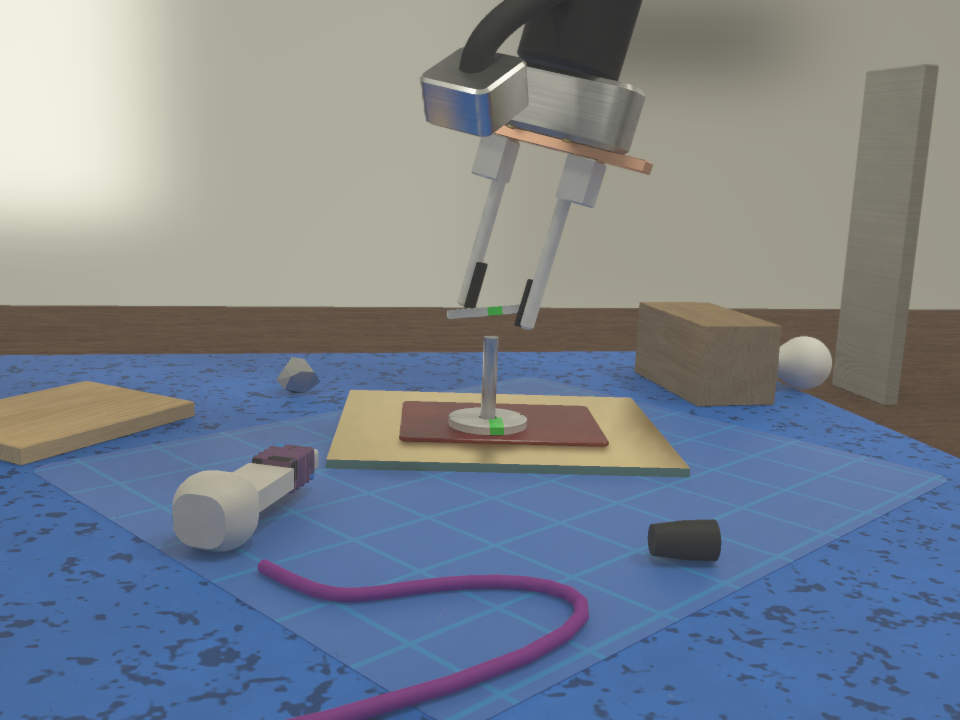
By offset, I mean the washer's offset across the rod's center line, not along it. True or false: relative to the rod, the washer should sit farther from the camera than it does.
True

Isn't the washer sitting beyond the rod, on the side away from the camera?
No

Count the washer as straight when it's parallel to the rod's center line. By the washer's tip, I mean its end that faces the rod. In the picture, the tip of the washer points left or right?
right

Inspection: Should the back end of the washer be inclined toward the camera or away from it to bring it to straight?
The back end should be inclined 8° toward the camera.

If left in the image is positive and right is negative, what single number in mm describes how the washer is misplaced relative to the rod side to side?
+2 mm

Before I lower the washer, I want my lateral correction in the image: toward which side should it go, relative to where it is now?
The right.
